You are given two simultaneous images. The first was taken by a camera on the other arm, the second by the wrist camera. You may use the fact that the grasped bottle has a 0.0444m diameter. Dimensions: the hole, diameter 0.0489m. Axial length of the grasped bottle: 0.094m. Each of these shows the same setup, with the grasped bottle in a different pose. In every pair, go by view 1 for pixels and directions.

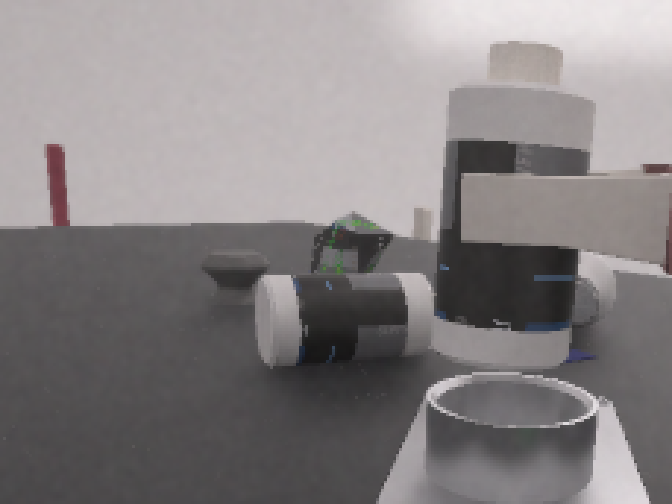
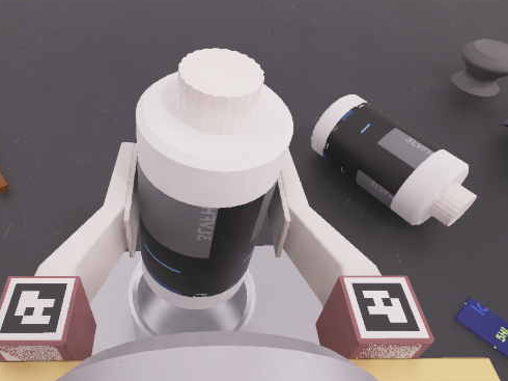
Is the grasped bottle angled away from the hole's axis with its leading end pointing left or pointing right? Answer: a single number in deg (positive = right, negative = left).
-2

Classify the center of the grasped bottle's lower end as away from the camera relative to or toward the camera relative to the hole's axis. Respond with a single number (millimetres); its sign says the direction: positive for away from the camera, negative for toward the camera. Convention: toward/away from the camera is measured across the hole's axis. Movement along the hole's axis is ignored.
0.5

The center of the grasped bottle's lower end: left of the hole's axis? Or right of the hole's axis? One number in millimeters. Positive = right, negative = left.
-5.0

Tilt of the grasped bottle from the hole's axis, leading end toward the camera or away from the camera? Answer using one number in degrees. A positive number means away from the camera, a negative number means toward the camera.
-2

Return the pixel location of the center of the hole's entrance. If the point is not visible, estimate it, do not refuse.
(512, 397)

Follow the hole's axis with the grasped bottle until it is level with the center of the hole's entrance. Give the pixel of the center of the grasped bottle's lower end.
(497, 395)

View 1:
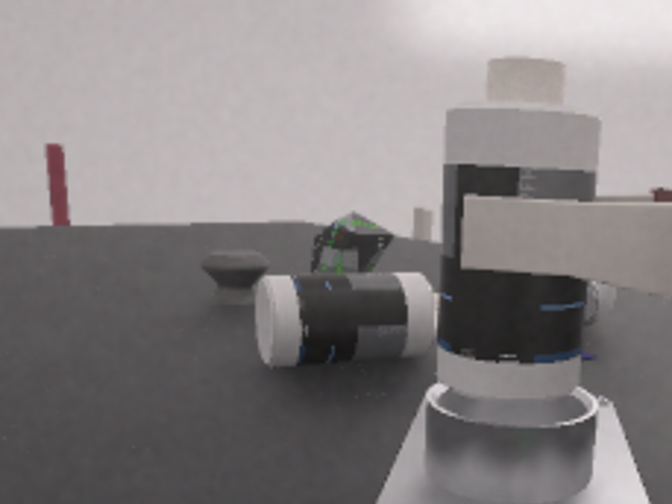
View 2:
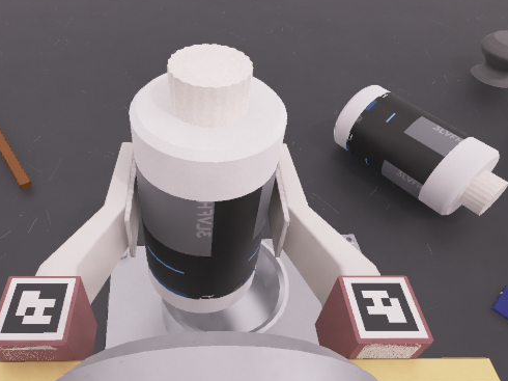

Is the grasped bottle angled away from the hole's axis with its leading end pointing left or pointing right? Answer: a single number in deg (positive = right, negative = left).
0

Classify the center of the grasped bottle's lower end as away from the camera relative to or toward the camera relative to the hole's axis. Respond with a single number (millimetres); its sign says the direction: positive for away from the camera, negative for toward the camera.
-10.0

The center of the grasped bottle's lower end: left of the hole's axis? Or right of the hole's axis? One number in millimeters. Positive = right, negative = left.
-1.9

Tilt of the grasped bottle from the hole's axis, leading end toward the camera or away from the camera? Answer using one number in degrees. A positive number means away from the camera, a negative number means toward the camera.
0

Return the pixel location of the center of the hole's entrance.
(512, 397)

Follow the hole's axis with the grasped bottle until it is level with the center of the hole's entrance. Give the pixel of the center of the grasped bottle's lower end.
(505, 406)

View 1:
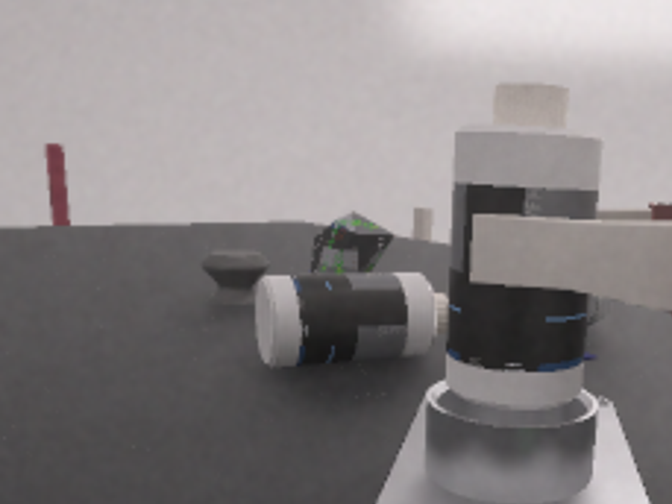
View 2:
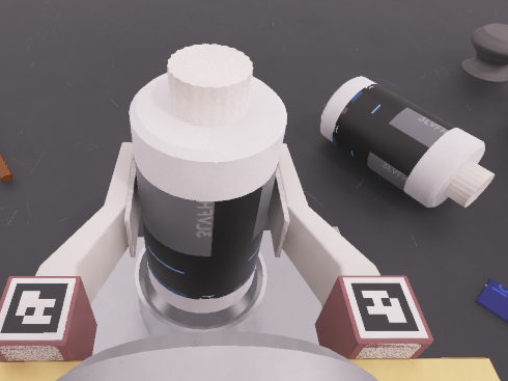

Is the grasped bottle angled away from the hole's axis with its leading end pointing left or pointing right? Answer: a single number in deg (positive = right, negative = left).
0

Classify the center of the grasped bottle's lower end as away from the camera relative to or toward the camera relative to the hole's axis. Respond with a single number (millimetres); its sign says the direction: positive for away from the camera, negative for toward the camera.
0.0

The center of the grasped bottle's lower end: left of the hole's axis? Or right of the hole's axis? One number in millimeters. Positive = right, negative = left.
0.0

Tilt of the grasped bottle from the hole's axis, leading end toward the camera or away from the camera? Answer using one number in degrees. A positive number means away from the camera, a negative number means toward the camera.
0

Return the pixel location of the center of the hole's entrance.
(512, 397)

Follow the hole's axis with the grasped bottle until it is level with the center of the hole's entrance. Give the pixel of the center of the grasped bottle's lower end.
(512, 397)

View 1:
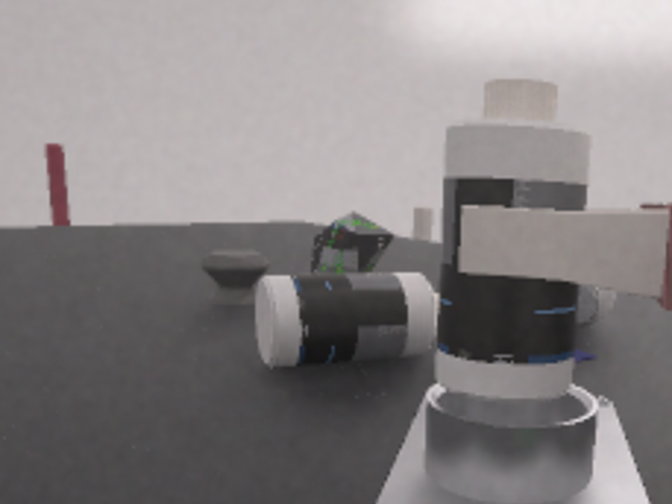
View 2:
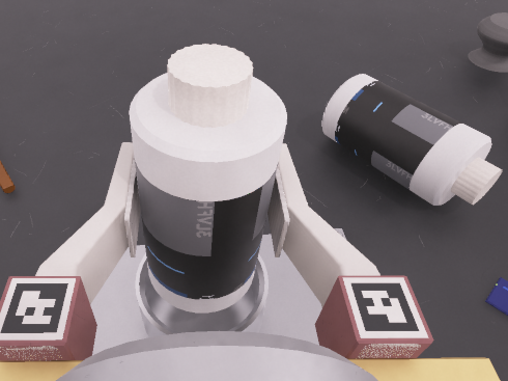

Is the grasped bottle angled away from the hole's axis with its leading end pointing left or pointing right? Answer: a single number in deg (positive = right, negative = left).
0

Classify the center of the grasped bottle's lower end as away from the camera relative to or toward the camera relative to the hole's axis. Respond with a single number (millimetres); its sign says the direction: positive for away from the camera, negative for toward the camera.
0.2

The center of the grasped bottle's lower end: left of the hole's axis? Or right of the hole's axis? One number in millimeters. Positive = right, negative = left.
-3.3

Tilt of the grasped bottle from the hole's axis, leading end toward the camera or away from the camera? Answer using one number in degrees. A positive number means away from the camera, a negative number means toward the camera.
-2

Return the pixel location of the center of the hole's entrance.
(512, 397)

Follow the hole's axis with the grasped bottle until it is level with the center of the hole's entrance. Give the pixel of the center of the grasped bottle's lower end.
(502, 396)
